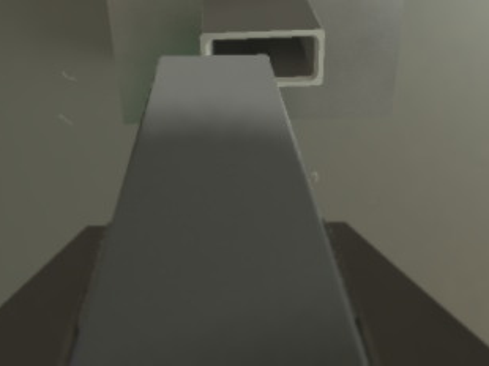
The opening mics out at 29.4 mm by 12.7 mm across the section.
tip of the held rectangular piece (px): [213, 75]
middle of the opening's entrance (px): [262, 59]
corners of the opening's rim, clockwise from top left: [208, 41], [315, 37], [314, 78], [210, 81]
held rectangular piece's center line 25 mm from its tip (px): [214, 129]
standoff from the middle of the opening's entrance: 12 mm
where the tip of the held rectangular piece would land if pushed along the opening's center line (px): [214, 53]
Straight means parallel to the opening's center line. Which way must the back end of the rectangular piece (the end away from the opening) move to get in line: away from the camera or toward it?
Away from the camera
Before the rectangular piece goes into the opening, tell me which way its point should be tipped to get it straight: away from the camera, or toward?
Toward
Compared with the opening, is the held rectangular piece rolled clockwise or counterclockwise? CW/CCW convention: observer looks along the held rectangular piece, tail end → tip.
clockwise
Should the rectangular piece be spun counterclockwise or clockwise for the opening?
Counterclockwise
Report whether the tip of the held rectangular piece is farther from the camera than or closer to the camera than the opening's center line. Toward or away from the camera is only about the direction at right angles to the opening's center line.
closer
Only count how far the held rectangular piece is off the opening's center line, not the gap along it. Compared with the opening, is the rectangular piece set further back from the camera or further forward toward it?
Further forward
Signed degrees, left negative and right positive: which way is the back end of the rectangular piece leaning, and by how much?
+1.7°
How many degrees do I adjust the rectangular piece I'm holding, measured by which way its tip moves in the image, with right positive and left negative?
1.7°
